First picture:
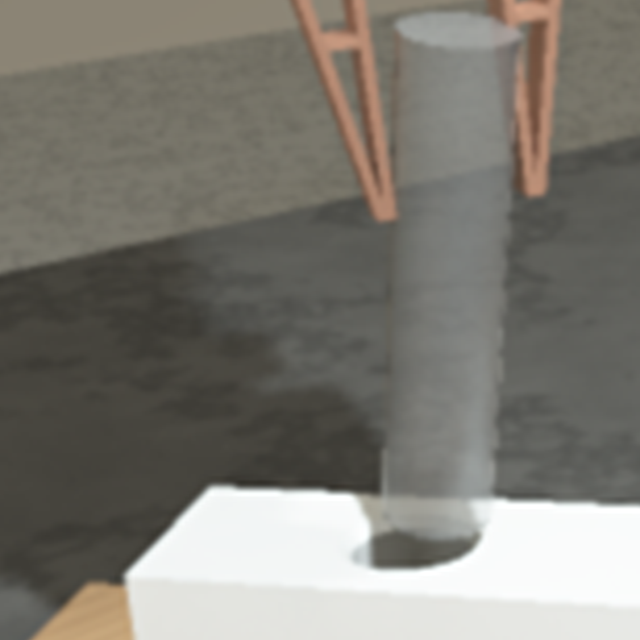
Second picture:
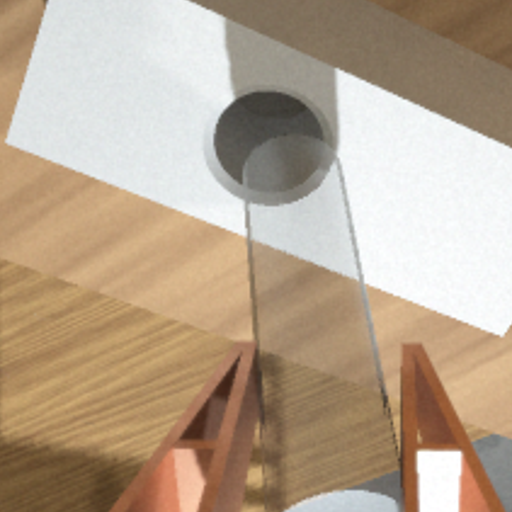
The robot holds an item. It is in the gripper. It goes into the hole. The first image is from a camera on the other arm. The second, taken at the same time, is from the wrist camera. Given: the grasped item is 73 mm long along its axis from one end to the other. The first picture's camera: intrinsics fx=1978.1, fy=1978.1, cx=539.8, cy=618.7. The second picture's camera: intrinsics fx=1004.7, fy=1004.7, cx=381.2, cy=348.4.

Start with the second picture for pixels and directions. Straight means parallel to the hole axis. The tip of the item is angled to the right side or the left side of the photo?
It is angled to the left side.

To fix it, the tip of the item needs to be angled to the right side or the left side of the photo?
It needs to be angled to the right side.

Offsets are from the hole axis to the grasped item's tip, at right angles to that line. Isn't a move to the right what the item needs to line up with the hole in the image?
No

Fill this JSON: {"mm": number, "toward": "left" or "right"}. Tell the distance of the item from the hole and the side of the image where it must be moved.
{"mm": 4, "toward": "left"}

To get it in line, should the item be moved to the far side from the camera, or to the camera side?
To the camera side, 2 mm.

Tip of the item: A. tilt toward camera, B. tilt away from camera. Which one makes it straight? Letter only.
B

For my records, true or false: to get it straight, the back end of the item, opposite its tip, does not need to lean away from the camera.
True

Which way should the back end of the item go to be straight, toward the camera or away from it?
Toward the camera, by 7°.
